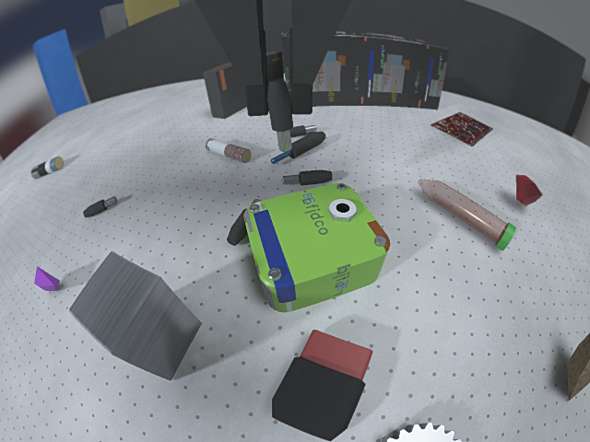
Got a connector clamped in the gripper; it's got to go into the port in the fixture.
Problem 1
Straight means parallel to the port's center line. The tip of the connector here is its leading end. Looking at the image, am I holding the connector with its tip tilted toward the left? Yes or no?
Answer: No
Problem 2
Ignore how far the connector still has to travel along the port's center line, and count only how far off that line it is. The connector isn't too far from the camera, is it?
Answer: Yes, it is.
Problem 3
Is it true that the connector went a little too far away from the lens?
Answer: Yes
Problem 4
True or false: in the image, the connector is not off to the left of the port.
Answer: False
